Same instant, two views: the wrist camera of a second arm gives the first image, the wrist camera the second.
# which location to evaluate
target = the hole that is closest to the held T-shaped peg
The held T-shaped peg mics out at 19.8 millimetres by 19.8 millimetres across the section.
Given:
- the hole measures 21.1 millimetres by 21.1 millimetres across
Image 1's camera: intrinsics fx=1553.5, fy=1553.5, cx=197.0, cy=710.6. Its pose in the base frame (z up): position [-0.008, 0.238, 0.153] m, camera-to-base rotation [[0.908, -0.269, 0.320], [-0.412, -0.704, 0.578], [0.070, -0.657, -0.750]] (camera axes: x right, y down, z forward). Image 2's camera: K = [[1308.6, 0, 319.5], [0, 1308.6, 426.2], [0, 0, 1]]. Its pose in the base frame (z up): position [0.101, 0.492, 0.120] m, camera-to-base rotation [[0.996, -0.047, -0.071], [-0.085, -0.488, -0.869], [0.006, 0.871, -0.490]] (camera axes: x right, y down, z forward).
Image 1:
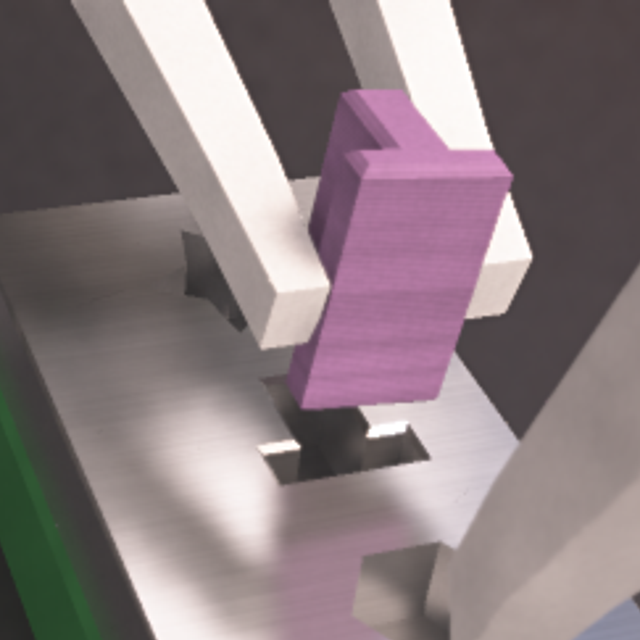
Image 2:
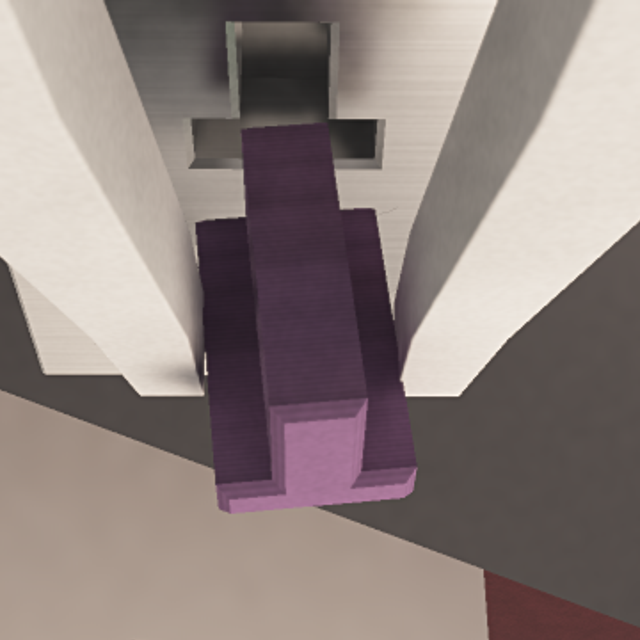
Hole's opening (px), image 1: [325, 421]
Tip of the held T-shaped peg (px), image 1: [339, 366]
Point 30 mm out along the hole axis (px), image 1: [356, 230]
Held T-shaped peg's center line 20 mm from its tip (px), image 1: [376, 233]
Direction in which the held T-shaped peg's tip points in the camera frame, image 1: [-0.17, 0.67, 0.72]
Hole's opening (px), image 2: [283, 100]
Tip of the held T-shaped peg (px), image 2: [284, 181]
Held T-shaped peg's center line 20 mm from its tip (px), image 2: [303, 337]
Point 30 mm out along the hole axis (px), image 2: [281, 328]
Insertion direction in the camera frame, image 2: [-0.01, -0.87, 0.49]
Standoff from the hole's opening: 10.2 mm
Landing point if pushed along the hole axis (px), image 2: [284, 109]
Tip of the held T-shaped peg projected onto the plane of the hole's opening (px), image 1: [329, 426]
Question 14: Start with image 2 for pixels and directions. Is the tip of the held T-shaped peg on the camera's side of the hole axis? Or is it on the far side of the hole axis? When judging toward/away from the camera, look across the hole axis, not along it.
Far side
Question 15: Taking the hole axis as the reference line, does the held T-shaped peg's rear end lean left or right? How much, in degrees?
6 degrees right
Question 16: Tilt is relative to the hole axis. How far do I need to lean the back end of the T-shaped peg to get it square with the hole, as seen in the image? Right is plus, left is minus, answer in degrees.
-6°
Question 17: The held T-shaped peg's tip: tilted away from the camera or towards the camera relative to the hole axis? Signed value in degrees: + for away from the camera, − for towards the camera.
0
